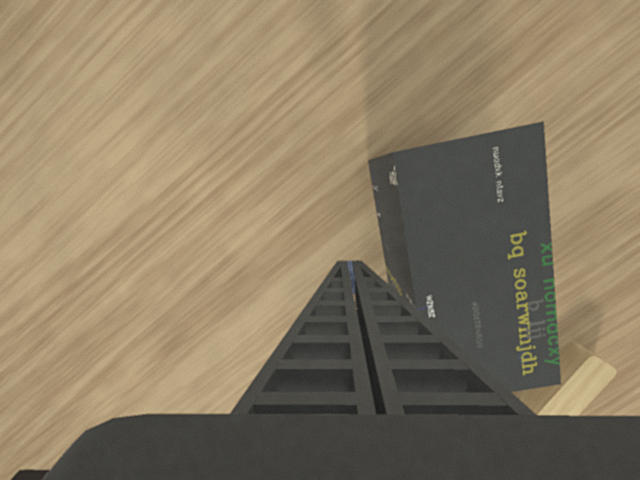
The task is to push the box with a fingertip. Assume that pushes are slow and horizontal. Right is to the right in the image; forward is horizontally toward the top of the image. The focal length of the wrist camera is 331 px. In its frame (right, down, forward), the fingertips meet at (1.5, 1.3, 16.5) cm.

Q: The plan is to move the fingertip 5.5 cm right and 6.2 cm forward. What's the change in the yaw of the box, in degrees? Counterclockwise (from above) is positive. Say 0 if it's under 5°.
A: -36

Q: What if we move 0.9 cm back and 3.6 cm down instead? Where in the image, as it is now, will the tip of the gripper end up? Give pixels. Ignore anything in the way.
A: (346, 263)

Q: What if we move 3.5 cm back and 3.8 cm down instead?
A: (344, 302)

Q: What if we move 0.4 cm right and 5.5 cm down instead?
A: (350, 243)

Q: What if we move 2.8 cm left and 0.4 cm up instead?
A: (292, 268)
